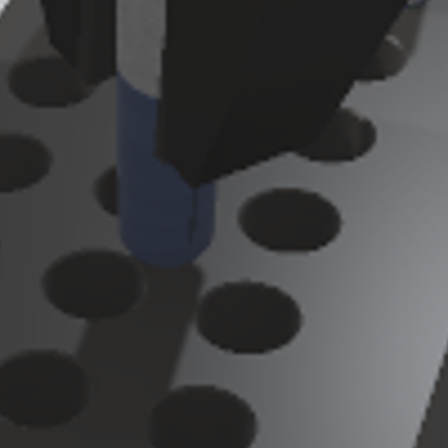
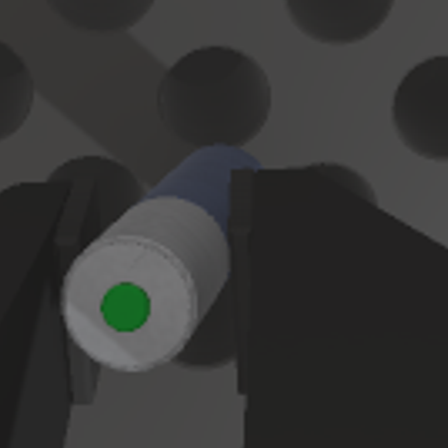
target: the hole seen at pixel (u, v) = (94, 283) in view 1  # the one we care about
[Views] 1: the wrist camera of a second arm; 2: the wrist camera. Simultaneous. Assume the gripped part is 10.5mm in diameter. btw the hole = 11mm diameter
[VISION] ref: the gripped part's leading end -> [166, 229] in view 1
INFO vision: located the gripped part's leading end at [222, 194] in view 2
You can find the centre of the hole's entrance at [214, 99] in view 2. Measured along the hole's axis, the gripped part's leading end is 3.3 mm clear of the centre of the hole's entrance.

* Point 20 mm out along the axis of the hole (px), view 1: [90, 135]
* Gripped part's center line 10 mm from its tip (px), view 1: [167, 173]
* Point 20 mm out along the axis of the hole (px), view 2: [226, 152]
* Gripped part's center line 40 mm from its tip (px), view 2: [139, 291]
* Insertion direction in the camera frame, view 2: [-0.10, -0.21, 0.97]
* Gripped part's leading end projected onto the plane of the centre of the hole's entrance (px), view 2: [220, 184]
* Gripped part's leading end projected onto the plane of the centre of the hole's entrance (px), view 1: [166, 252]
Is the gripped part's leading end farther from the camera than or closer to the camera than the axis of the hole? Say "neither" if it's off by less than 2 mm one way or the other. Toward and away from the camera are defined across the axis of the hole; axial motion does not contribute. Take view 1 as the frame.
Farther
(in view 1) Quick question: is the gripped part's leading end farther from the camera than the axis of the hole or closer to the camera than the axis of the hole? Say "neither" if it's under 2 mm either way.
Farther
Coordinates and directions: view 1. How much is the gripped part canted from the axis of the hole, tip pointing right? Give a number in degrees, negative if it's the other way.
-1
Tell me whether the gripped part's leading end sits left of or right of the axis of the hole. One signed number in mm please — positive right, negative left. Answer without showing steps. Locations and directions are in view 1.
+7.8
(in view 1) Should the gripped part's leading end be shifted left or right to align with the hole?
Left
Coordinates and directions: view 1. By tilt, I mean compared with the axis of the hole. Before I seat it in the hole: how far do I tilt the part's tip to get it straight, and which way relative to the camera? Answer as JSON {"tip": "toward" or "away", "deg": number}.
{"tip": "toward", "deg": 14}
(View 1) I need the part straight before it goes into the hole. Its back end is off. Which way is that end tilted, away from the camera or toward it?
Toward the camera.
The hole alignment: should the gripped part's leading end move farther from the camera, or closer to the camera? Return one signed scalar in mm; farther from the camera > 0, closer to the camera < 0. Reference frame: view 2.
-9.2
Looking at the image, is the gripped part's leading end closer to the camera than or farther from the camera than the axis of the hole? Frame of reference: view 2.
Farther
